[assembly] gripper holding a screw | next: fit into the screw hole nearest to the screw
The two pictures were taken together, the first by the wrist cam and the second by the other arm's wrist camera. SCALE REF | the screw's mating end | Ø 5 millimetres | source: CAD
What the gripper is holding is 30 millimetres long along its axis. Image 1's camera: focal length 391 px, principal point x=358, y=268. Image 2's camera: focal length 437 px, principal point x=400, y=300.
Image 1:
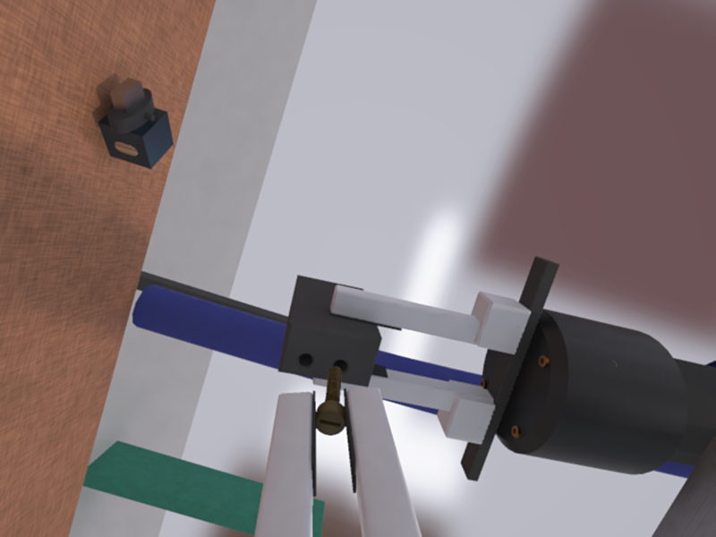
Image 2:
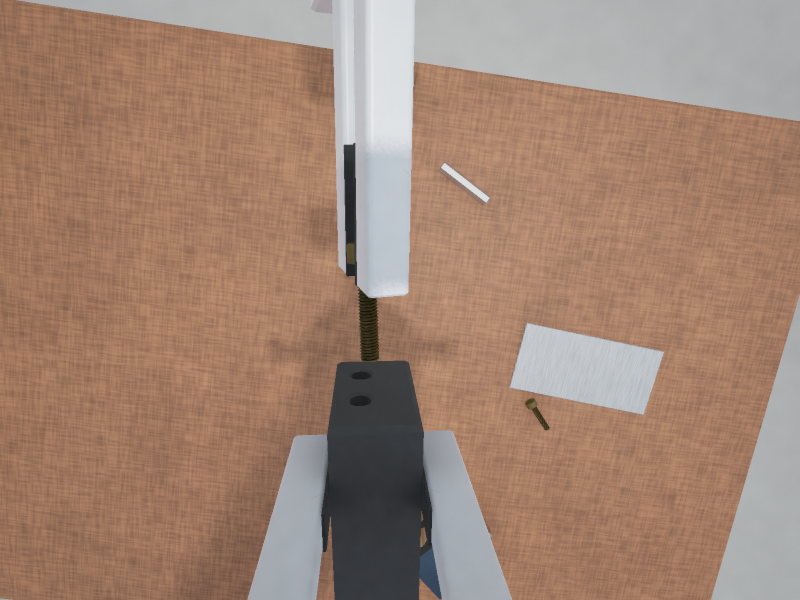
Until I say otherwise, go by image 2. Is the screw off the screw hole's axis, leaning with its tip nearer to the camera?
yes
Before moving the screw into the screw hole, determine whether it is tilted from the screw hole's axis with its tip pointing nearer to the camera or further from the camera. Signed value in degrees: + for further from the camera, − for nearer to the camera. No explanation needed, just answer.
-5
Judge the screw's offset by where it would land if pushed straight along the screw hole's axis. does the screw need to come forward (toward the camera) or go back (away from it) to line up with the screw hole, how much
forward, 3.1 mm
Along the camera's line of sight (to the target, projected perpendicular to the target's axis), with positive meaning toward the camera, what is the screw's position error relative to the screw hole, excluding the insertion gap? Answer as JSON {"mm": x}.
{"mm": -3.1}
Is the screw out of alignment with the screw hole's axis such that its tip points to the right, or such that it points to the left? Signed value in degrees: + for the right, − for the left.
1
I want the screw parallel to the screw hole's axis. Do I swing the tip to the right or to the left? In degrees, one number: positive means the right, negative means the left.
-1
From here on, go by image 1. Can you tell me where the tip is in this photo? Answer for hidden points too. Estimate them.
x=335, y=371
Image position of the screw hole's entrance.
x=340, y=367
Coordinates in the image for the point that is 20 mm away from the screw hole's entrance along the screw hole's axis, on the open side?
x=343, y=395
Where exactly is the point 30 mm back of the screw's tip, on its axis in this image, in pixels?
x=330, y=422
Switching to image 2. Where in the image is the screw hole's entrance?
x=360, y=398
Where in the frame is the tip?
x=370, y=359
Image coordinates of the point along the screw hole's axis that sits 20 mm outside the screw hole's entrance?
x=359, y=326
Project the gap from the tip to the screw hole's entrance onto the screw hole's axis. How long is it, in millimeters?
9.6 mm
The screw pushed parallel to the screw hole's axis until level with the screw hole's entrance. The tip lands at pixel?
x=370, y=392
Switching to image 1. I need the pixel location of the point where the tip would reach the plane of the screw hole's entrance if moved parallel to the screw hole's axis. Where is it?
x=334, y=359
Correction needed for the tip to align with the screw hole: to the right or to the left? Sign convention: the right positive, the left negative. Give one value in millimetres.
2.1
